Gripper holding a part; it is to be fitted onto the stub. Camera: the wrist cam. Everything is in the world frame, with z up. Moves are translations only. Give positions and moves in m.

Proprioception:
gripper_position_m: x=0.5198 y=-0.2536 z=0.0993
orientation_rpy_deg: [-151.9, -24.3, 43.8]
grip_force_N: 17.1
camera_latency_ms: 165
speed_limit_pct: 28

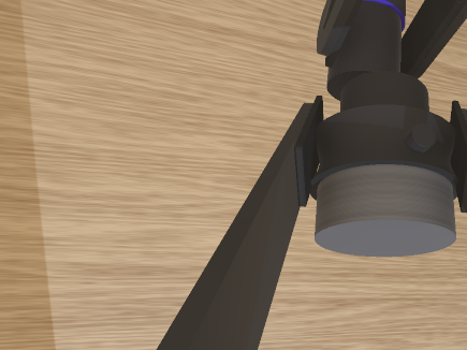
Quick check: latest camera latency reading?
165 ms
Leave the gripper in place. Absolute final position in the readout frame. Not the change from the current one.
x=0.5198 y=-0.2536 z=0.0993
